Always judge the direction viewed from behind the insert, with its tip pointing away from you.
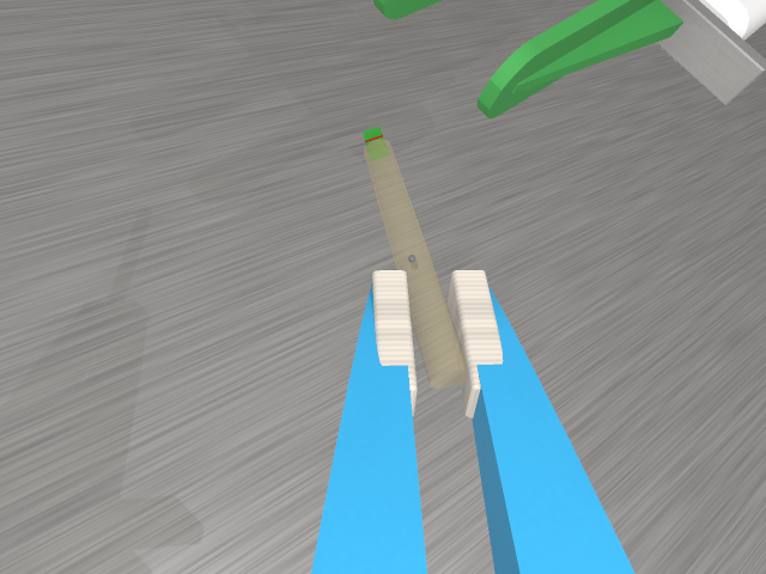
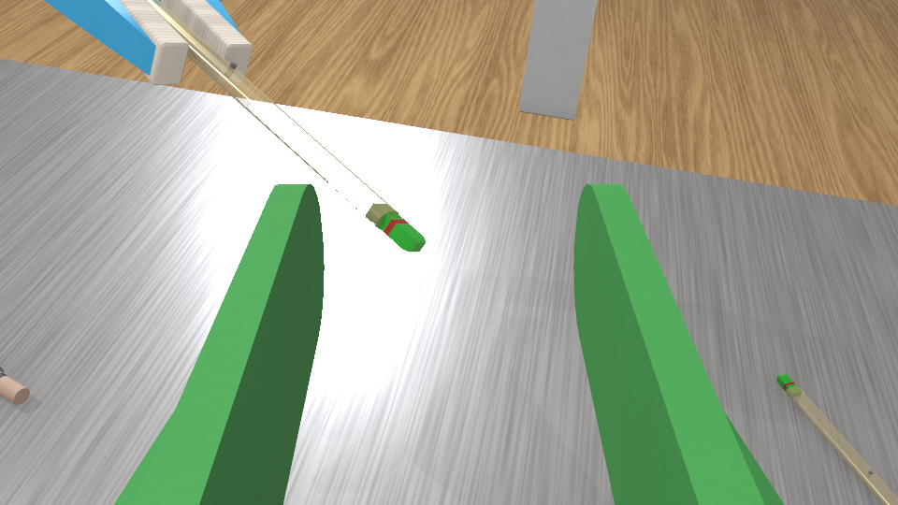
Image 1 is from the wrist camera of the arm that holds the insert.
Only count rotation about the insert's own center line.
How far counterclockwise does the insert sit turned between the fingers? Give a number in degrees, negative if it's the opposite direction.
17
